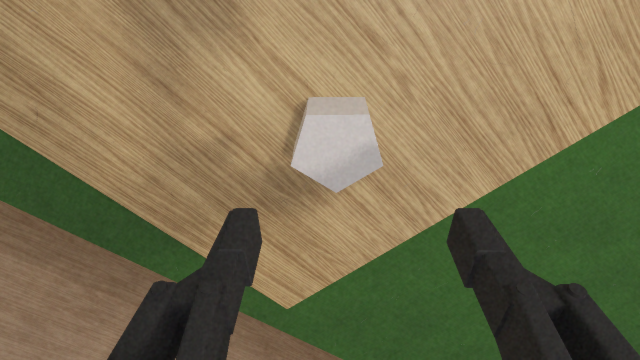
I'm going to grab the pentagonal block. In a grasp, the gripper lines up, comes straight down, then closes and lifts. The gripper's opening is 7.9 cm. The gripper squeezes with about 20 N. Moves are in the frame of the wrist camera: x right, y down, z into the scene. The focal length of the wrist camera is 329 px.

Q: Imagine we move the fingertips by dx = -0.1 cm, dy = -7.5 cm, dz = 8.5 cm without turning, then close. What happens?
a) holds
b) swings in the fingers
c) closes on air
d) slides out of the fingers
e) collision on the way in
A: a

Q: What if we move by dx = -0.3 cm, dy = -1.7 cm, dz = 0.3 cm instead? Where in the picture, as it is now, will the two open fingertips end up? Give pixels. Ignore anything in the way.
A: (253, 186) and (439, 185)

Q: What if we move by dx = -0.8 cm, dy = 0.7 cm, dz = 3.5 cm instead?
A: (257, 230) and (408, 230)

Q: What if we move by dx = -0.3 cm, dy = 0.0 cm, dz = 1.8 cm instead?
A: (261, 220) and (429, 220)

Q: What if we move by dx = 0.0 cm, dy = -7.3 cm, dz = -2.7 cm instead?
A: (245, 21) and (481, 17)

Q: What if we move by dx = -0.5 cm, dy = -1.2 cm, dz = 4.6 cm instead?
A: (266, 193) and (408, 193)

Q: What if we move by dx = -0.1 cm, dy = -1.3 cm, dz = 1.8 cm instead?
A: (264, 192) and (432, 192)

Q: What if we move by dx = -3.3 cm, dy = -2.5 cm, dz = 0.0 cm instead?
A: (182, 166) and (371, 166)

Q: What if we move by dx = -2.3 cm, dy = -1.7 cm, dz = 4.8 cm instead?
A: (234, 183) and (374, 183)
